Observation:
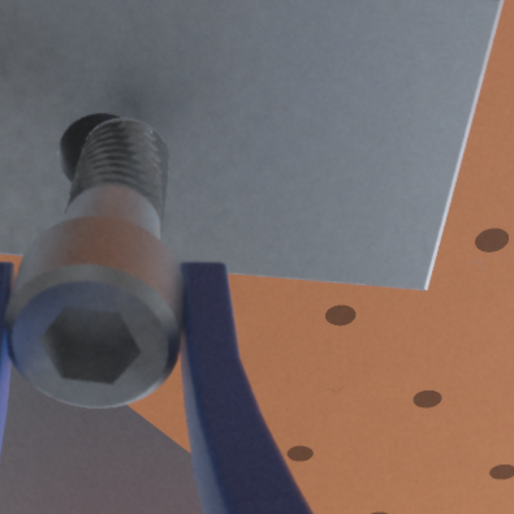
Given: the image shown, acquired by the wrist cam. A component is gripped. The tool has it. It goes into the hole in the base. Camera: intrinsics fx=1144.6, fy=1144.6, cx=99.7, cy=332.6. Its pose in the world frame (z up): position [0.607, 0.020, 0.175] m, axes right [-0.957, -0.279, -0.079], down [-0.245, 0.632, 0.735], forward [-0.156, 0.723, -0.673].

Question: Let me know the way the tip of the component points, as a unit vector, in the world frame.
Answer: [-0.08, 0.18, -0.98]
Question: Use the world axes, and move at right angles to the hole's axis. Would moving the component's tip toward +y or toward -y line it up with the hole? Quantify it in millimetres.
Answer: +y, 4 mm
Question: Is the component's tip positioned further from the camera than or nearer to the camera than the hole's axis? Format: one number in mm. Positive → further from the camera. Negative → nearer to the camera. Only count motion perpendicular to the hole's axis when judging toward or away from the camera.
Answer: -4
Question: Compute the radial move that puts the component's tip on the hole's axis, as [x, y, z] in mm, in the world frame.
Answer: [2.3, 4.4, 0.8]
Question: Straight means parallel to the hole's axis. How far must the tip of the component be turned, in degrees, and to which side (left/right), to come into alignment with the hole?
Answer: 2 degrees, left
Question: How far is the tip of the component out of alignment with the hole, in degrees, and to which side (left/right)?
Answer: 2 degrees, right
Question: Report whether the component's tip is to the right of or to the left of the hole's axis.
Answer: Right
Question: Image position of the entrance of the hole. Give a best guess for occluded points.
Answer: [103, 155]
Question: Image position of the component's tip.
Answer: [125, 156]
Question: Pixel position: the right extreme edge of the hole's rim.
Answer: [147, 161]
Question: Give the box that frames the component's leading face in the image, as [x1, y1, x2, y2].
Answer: [82, 116, 169, 194]
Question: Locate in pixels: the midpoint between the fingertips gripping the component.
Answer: [96, 282]
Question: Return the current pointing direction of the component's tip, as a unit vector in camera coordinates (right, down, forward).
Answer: [0.11, -0.59, 0.80]
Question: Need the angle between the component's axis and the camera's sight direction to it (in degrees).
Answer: 28°
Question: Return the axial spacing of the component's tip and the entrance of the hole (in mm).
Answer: 8 mm
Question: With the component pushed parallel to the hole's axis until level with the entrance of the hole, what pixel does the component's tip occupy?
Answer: [128, 132]
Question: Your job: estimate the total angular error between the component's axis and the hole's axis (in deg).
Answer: 3°
